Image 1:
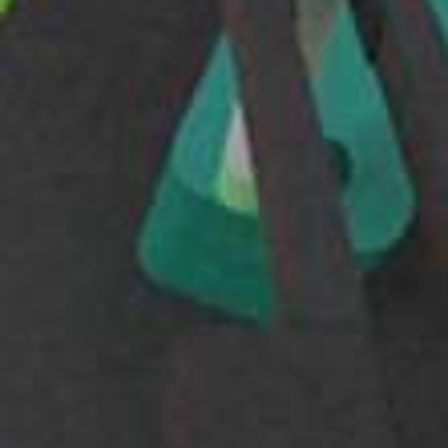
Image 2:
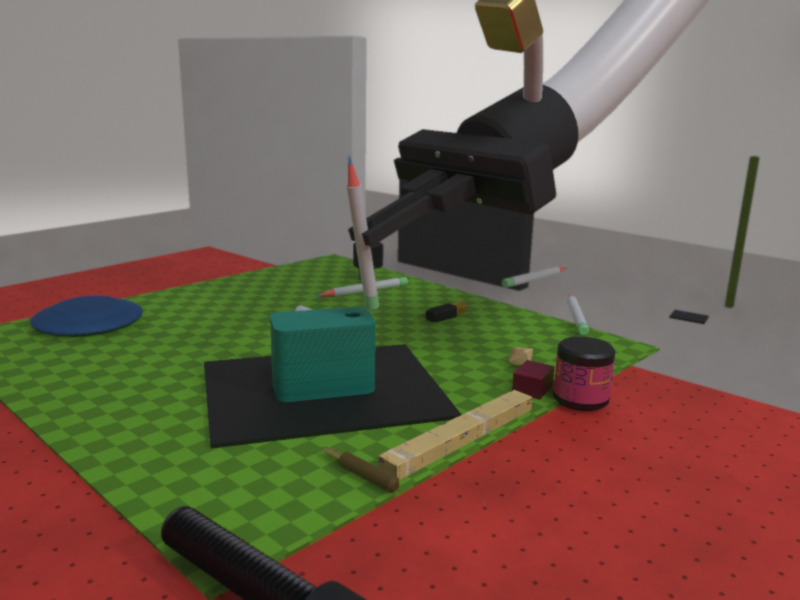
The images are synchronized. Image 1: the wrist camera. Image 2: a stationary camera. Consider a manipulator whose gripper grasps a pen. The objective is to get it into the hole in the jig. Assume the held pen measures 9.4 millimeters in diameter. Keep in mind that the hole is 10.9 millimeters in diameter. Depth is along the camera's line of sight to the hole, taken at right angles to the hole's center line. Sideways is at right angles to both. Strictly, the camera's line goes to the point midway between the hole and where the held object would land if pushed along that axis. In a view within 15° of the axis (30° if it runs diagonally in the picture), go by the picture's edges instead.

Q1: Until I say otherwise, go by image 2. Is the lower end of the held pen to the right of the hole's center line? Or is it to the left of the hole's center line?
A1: Right
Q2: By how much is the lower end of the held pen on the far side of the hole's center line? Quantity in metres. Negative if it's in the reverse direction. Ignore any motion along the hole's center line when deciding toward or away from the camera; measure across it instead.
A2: -0.0068
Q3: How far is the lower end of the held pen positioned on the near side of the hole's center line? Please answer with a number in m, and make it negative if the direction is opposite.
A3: 0.0068
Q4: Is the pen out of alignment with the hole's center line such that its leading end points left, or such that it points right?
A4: Right
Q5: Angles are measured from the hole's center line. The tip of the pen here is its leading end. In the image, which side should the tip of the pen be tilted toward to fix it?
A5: Left
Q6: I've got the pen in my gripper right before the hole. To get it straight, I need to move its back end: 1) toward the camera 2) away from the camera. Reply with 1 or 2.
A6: 2
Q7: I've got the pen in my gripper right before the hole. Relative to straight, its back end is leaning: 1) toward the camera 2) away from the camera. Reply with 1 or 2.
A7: 1
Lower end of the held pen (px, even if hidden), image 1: (246, 190)
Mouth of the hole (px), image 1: (322, 163)
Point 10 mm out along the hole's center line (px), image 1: (336, 140)
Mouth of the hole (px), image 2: (352, 314)
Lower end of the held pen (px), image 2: (372, 307)
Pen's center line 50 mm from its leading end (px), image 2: (362, 241)
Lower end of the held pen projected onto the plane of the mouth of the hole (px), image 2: (372, 317)
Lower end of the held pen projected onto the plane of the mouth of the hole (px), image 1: (238, 206)
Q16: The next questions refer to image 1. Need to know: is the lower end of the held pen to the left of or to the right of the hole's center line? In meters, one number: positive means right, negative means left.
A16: -0.0082
